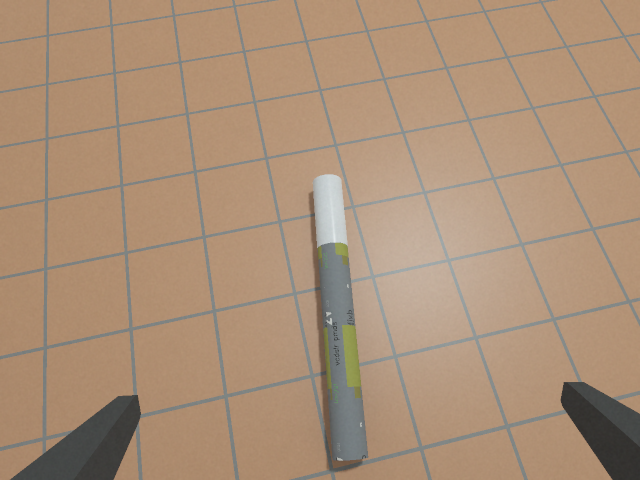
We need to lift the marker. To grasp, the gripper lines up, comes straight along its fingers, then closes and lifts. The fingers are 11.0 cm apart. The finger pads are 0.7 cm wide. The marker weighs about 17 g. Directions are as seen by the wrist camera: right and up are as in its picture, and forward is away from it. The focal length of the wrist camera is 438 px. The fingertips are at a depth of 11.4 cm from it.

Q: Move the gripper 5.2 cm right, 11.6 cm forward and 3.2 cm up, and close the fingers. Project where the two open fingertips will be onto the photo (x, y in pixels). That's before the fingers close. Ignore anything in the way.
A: [329, 259] and [537, 253]

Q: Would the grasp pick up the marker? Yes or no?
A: No

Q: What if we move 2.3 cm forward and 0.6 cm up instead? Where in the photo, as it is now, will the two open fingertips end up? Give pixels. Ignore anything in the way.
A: [169, 357] and [522, 347]

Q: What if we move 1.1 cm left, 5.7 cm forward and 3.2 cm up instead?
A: [171, 267] and [452, 260]

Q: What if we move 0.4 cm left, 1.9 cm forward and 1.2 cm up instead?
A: [152, 342] and [516, 332]

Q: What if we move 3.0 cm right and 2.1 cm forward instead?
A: [264, 378] and [619, 367]
